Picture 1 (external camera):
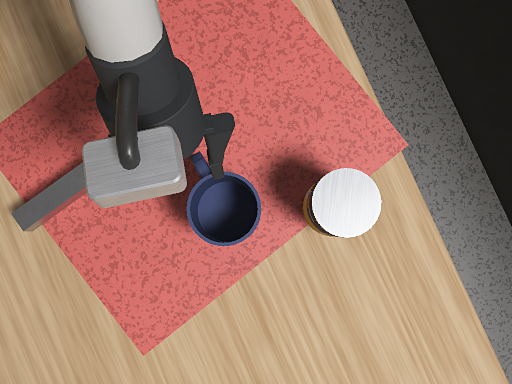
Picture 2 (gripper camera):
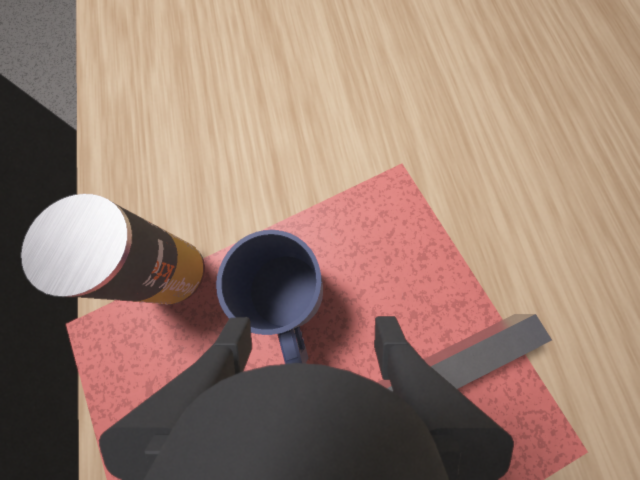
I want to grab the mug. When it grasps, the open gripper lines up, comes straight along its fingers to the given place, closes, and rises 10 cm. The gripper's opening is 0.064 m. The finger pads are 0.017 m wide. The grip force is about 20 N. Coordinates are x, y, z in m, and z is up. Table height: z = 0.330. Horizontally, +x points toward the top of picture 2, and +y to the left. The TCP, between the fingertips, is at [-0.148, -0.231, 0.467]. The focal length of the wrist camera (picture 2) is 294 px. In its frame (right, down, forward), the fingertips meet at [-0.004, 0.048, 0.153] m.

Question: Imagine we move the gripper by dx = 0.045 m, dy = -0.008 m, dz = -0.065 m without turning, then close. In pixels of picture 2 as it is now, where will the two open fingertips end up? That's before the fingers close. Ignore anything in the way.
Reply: [286, 268] and [368, 267]

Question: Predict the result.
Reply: It's held firmly, and lifts cleanly.

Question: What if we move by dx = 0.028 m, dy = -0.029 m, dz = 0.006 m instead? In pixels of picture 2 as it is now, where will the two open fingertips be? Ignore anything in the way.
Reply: [305, 279] and [428, 277]

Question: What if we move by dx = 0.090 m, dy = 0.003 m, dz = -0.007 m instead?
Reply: [257, 182] and [360, 180]
